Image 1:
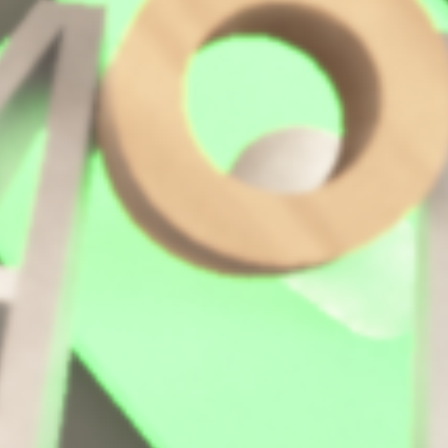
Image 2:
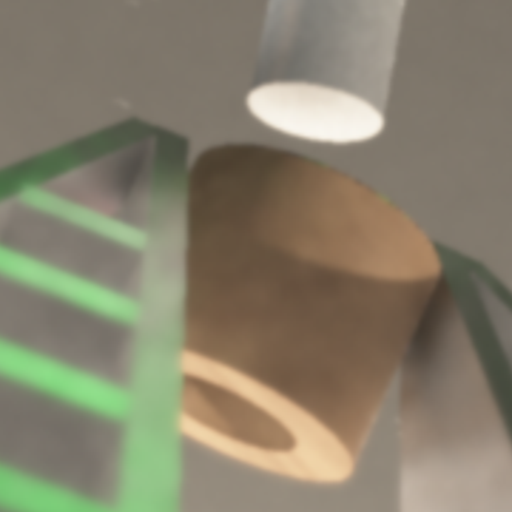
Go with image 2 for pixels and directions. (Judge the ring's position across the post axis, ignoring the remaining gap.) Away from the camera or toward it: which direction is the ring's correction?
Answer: Toward the camera.

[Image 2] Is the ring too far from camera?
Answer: Yes

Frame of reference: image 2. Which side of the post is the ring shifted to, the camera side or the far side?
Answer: The far side, 3.5 mm.

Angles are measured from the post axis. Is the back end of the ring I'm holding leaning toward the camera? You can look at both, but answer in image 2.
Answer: Yes.

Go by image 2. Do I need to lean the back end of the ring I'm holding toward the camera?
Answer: No.

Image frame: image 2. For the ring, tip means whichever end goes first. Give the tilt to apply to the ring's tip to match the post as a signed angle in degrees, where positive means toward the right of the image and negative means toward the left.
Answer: -14°

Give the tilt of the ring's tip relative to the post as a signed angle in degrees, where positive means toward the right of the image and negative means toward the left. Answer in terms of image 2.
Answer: +14°

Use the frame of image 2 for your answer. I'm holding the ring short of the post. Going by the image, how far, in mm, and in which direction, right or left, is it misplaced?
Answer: 1.3 mm, right
